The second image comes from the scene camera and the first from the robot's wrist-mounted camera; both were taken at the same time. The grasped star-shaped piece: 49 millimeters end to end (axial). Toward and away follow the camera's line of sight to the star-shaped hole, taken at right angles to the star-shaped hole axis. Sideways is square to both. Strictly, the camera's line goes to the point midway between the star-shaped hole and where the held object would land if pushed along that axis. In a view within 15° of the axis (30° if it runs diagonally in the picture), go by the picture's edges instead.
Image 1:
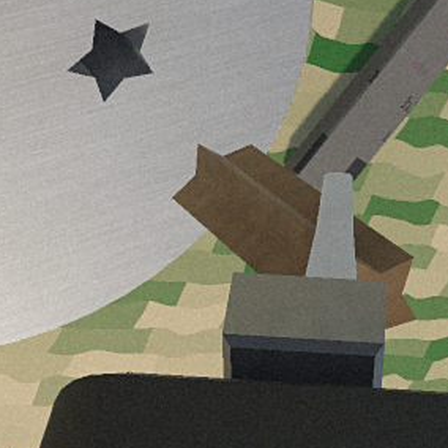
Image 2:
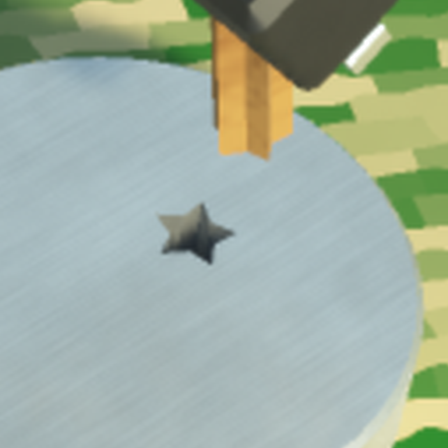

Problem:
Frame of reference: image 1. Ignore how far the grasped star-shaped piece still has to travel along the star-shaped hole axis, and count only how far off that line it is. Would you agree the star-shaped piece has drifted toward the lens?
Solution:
No
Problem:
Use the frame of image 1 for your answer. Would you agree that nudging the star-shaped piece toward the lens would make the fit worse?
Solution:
No
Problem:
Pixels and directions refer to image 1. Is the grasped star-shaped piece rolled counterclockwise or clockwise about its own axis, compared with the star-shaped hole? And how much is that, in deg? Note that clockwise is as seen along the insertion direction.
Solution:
0 deg
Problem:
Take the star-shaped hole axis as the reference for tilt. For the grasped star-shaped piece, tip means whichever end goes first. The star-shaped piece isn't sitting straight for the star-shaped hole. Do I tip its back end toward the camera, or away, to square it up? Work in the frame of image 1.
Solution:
Away
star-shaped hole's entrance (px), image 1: (114, 58)
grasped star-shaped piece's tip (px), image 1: (217, 182)
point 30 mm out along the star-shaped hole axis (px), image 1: (183, 135)
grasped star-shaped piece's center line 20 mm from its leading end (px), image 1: (273, 226)
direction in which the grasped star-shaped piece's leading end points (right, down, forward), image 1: [-0.51, -0.33, 0.79]
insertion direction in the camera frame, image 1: [-0.52, -0.50, 0.69]
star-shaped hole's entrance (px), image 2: (193, 233)
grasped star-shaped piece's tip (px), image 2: (250, 137)
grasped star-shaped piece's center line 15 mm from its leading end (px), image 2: (249, 80)
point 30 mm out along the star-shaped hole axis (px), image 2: (210, 140)
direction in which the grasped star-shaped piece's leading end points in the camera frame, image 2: [0.08, 0.79, 0.61]
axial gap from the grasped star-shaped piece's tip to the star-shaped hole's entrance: 35.6 mm
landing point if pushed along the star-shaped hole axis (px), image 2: (229, 247)
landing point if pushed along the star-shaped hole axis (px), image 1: (133, 87)
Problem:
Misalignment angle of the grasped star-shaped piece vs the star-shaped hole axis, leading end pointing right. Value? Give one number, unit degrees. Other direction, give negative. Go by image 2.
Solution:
+9
